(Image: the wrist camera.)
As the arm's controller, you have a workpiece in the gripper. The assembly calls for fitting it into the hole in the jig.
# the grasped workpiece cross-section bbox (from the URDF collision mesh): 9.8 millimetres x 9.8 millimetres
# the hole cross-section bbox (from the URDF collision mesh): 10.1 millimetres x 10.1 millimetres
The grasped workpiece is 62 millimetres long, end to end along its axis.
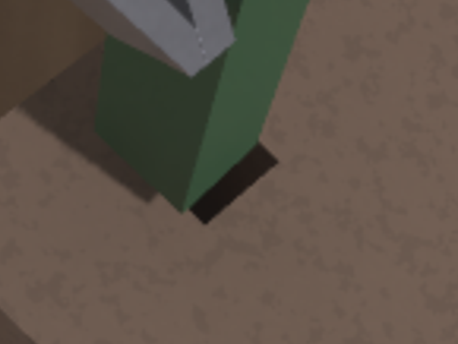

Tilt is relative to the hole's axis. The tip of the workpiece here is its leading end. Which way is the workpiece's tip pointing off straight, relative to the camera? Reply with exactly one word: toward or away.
away

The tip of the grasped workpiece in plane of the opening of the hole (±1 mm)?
no

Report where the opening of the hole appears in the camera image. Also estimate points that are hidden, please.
(201, 151)

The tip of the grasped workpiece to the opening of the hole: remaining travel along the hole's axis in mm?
4 mm

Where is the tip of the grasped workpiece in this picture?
(176, 137)

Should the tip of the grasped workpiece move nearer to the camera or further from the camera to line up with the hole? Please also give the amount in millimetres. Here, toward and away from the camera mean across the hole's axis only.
2 mm further

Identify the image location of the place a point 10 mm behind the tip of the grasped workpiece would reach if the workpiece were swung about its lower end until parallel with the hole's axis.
(198, 86)

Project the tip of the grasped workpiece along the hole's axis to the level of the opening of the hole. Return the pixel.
(169, 155)

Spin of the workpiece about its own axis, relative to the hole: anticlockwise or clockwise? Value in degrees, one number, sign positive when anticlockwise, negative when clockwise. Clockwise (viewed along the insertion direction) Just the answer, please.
1
